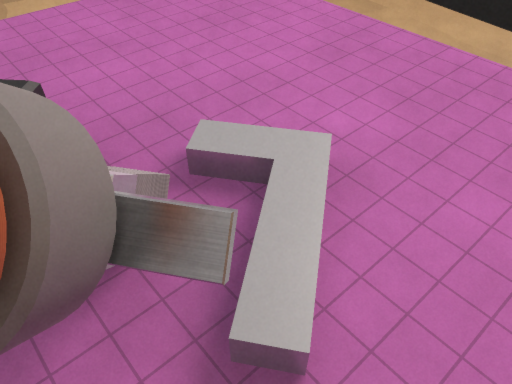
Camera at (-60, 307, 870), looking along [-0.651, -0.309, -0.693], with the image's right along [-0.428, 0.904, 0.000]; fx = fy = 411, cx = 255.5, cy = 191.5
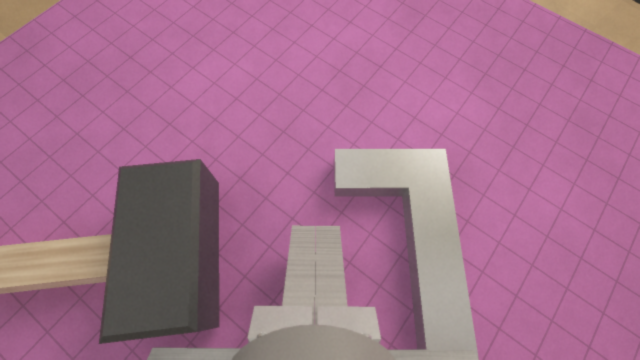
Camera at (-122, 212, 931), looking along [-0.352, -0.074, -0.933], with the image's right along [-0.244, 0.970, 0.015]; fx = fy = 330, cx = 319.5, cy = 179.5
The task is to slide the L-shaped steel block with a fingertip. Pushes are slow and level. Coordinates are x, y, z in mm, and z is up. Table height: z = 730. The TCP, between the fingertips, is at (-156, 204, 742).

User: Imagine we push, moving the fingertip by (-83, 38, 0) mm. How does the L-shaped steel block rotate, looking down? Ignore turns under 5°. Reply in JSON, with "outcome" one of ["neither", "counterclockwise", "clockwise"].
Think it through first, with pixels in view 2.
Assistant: The push goes from (315, 242) to (403, 133).
In view 2, it goes mostly up.
The center of mass is at (414, 224).
The push's line passes left of the center of mass.
Pushing up, left of the center of mass, turns it clockwise.
Answer: {"outcome": "clockwise"}
